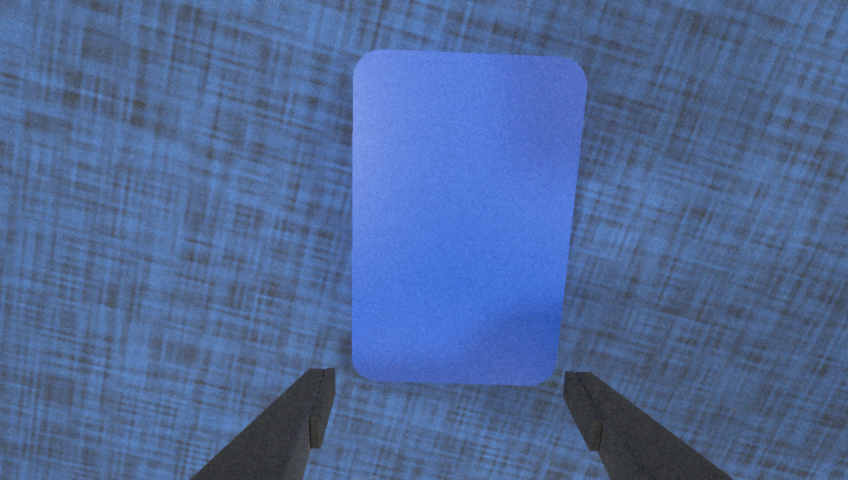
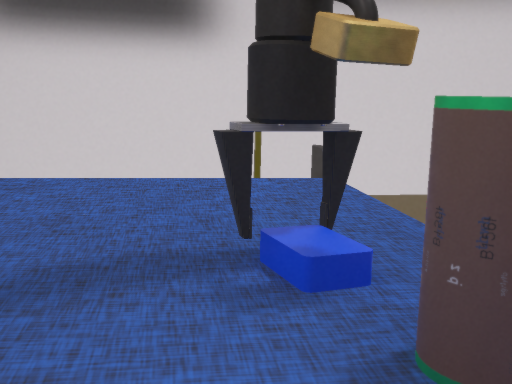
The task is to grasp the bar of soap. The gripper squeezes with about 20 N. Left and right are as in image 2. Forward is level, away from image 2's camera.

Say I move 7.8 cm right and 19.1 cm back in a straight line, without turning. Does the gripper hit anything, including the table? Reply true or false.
true
